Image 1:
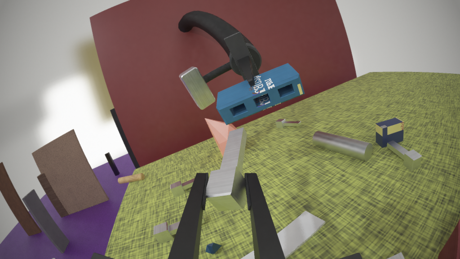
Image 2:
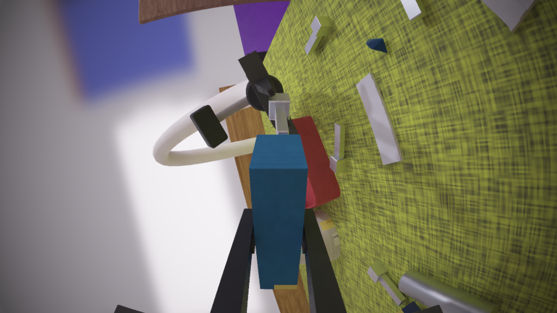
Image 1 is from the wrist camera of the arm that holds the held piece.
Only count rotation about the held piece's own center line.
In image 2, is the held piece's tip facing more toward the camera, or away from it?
toward
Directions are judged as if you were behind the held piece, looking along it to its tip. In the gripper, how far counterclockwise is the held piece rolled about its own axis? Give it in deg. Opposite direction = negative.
+27.2
